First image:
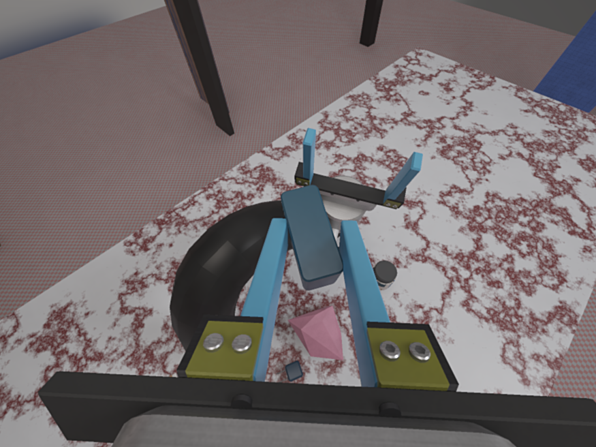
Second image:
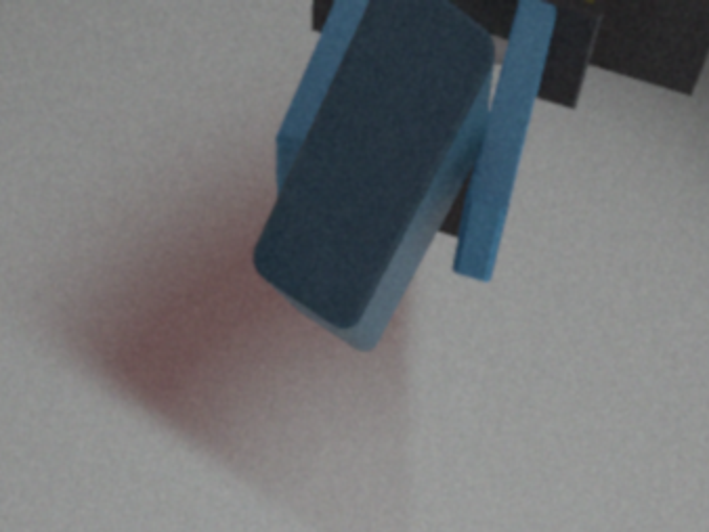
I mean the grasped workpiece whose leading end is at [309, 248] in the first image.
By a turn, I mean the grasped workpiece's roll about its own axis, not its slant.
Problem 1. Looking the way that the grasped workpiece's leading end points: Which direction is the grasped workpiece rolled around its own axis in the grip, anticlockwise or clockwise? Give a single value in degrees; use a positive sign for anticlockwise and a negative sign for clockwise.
17
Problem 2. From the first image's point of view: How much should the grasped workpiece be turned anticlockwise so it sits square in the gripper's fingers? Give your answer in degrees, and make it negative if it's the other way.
-17
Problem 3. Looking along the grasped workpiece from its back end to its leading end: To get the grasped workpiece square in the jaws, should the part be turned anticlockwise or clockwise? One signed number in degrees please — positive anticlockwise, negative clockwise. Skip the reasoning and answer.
-17
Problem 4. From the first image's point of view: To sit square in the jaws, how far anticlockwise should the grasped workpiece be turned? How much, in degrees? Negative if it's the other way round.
-17
